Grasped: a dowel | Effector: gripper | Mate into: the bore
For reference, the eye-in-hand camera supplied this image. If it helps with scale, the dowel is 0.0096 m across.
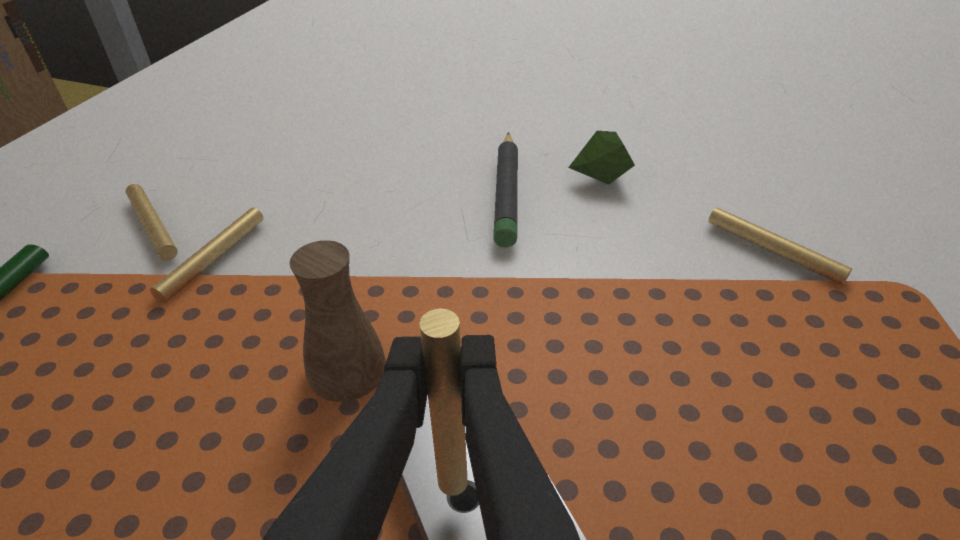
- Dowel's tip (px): (452, 481)
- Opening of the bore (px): (464, 496)
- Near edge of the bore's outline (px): (465, 509)
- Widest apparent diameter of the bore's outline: 29 px
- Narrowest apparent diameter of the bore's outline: 27 px
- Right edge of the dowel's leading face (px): (467, 480)
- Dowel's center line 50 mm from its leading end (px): (444, 384)
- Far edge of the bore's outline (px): (463, 482)
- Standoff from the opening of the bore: 14.0 mm
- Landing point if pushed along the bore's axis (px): (454, 503)
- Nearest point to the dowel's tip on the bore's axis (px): (462, 474)

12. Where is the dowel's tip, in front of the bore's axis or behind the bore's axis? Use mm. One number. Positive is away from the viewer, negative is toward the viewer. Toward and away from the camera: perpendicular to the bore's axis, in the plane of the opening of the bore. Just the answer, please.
-2.3

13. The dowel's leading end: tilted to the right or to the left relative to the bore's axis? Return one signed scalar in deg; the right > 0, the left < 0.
0.0
